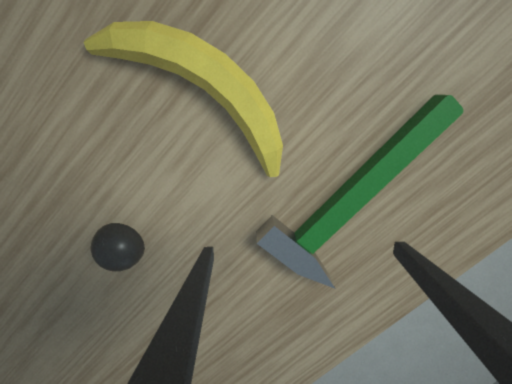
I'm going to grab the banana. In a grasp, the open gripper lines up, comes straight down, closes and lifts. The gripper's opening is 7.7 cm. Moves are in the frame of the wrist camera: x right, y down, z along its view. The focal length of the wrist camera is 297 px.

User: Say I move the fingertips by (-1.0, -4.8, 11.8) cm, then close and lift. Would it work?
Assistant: Yes

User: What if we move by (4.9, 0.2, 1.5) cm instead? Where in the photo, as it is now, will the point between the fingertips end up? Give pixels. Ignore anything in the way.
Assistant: (402, 249)

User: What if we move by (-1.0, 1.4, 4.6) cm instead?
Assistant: (274, 259)

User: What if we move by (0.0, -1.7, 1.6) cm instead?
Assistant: (298, 208)

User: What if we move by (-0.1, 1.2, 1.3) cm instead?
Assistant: (296, 270)

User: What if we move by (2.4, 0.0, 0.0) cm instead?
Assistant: (360, 249)

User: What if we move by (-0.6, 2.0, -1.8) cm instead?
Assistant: (295, 314)

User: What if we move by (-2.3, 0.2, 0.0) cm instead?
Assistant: (250, 254)

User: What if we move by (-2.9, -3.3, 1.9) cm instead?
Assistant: (239, 174)
